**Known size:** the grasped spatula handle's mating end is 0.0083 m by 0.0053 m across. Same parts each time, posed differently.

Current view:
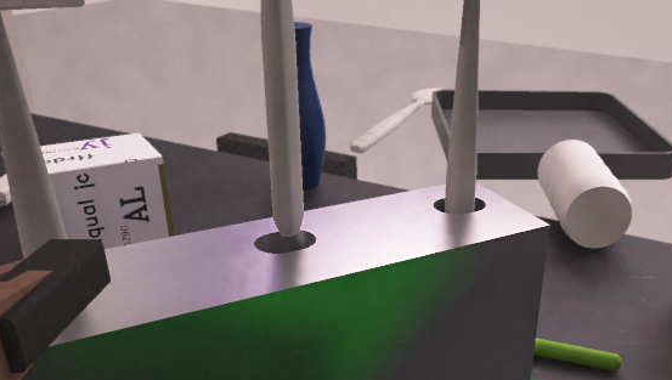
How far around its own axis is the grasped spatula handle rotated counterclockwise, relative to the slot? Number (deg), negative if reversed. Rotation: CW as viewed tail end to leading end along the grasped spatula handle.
34
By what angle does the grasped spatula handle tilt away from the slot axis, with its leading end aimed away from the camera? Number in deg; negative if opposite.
-6
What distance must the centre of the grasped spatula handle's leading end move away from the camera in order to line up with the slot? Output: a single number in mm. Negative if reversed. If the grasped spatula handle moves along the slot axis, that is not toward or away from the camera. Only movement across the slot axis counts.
-3.2
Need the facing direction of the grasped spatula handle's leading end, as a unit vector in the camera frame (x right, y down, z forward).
[-0.02, 0.92, 0.40]

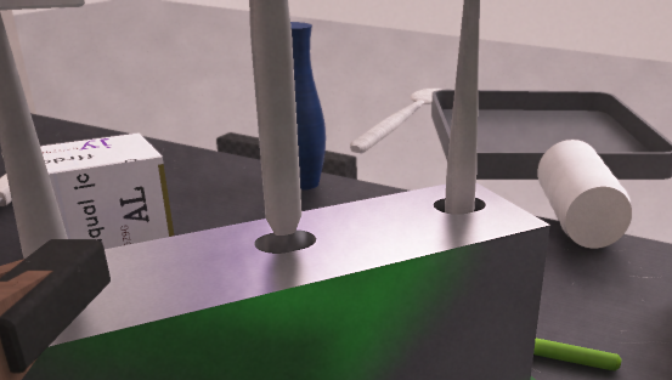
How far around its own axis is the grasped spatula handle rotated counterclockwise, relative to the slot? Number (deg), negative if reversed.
0
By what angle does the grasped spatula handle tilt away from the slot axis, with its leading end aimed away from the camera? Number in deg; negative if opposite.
0
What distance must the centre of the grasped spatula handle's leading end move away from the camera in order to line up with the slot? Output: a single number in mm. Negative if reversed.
0.0
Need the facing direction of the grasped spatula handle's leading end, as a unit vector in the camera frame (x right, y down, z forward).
[-0.04, 0.87, 0.49]

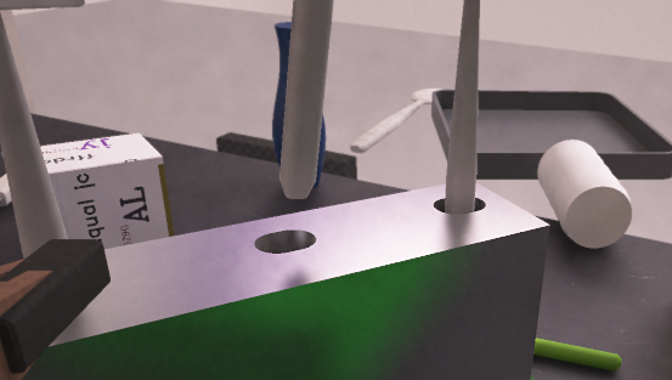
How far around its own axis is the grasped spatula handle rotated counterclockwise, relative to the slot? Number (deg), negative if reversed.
0
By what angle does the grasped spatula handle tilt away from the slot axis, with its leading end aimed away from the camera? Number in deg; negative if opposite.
-3
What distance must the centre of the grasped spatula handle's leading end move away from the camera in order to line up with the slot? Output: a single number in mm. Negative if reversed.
-1.2
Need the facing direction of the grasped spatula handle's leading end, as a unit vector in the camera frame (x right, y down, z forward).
[-0.16, 0.89, 0.42]

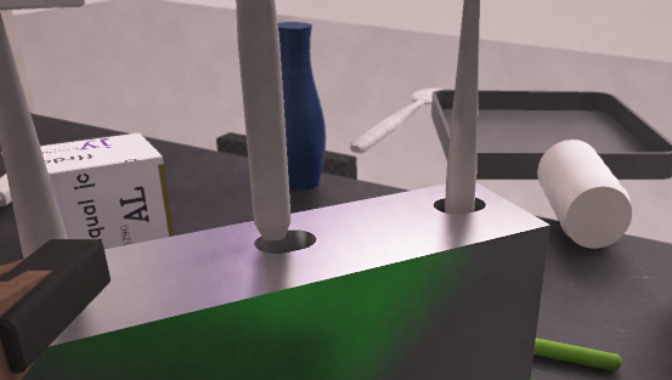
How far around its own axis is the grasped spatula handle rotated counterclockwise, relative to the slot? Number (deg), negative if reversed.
-15
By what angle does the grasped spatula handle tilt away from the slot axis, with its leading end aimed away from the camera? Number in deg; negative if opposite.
0
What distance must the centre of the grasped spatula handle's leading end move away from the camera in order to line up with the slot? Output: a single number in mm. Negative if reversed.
-0.8
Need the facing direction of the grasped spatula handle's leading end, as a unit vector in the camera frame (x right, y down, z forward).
[-0.04, 0.87, 0.49]

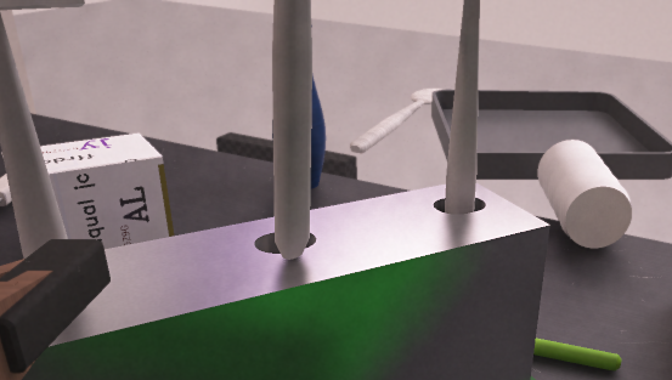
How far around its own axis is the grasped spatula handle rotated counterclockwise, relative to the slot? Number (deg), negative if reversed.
20
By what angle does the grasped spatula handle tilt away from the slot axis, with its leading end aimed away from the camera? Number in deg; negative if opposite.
4
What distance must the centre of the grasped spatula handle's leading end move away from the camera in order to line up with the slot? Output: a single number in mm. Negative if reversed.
8.6
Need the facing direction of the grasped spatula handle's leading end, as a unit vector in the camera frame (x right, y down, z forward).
[-0.11, 0.83, 0.55]

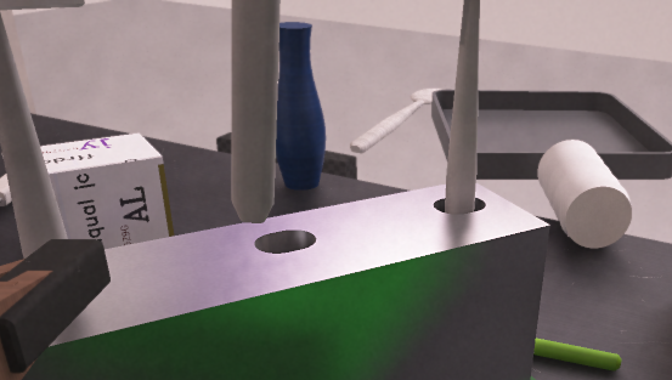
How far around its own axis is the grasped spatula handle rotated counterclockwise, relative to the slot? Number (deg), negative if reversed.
-24
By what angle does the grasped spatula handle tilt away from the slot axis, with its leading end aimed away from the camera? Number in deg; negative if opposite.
3
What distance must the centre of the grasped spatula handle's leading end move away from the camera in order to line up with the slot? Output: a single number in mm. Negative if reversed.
15.0
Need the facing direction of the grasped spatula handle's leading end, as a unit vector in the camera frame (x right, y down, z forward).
[-0.14, 0.85, 0.51]

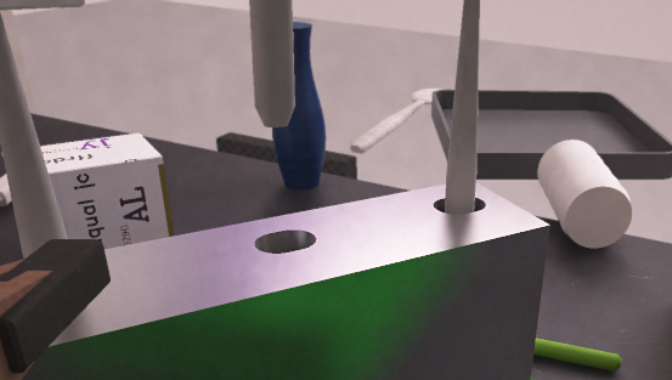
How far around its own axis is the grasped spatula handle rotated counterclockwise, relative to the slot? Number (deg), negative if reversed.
-1
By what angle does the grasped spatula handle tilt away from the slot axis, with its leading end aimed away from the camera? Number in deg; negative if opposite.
-3
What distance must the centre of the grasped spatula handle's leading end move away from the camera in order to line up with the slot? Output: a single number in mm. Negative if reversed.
3.7
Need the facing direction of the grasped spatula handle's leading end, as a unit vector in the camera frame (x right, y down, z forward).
[-0.06, 0.89, 0.44]
